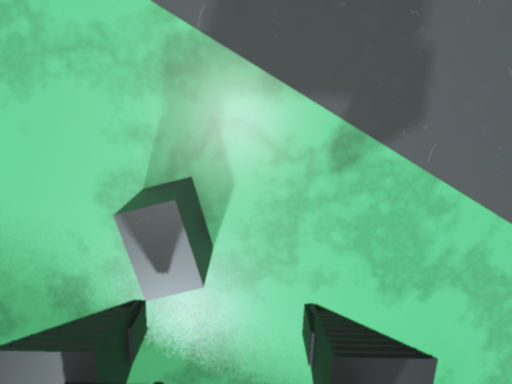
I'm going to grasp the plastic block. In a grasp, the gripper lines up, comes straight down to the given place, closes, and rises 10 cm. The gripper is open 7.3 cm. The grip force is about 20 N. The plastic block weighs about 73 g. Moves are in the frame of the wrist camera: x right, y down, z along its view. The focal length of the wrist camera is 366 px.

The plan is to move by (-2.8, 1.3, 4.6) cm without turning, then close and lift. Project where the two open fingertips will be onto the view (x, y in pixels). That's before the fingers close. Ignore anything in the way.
(122, 311) and (245, 313)

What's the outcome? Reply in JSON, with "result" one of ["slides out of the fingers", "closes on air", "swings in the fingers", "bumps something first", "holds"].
{"result": "closes on air"}

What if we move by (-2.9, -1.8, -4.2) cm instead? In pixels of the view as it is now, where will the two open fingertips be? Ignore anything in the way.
(30, 305) and (237, 309)

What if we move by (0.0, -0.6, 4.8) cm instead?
(170, 278) and (292, 280)

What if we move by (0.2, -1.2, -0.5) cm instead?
(147, 292) and (307, 296)

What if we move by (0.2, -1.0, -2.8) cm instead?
(131, 312) and (316, 316)

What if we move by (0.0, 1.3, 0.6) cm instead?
(150, 337) and (301, 340)

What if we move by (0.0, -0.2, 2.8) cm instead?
(162, 295) and (296, 298)

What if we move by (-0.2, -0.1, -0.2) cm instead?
(141, 314) and (299, 317)

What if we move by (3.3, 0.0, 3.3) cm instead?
(223, 295) and (353, 298)
